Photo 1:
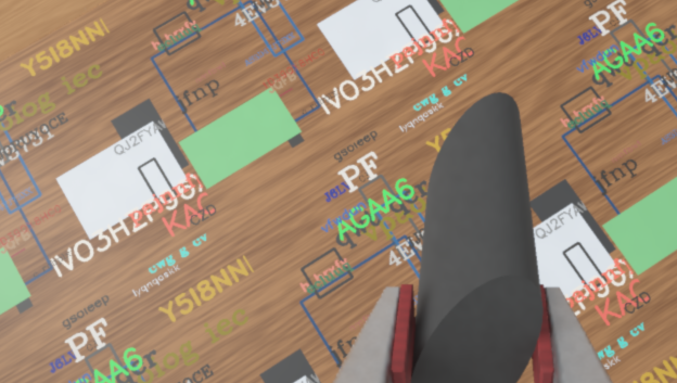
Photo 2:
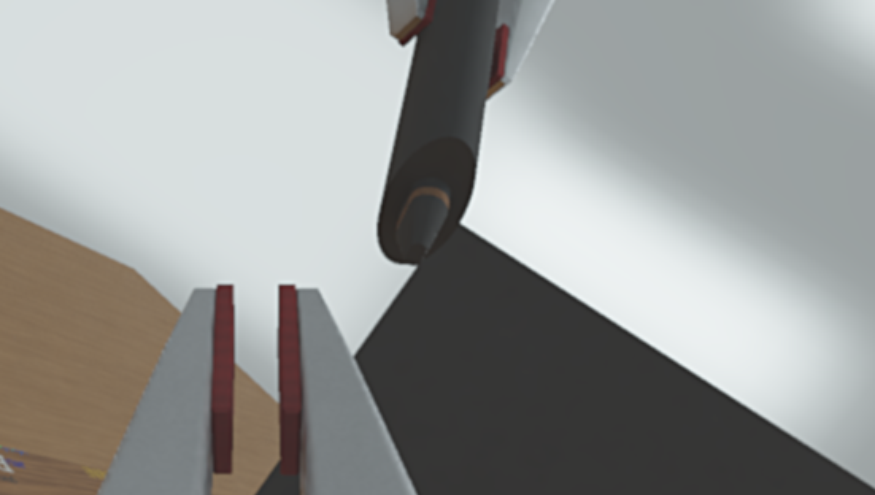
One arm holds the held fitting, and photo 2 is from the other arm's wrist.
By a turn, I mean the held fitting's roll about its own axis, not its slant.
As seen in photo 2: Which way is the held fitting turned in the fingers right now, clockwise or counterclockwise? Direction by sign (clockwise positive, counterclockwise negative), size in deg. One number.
-22

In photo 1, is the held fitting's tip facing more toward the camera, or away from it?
Away

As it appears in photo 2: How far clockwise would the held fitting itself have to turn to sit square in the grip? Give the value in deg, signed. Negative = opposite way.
22

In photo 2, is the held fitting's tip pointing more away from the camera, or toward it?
Toward
